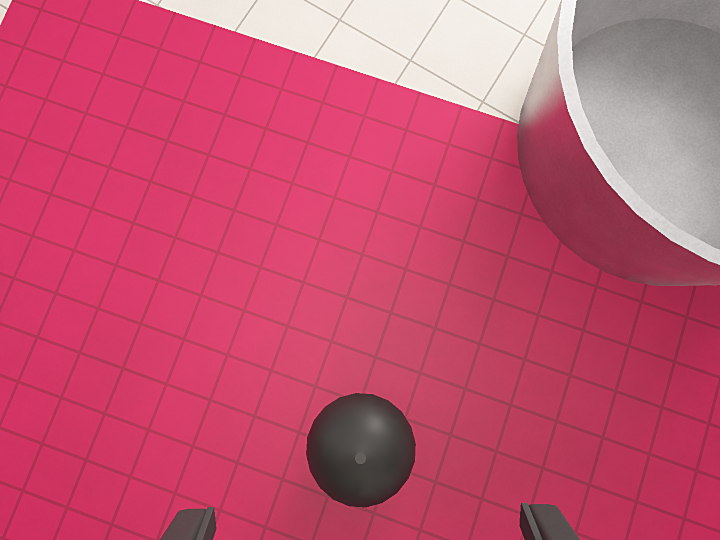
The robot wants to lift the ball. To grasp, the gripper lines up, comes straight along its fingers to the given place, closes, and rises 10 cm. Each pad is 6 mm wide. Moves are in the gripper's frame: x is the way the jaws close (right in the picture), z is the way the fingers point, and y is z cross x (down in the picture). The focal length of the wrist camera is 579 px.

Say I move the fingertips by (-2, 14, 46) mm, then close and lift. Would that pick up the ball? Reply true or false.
true

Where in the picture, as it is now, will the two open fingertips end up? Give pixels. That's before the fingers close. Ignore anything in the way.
(248, 449) and (468, 446)
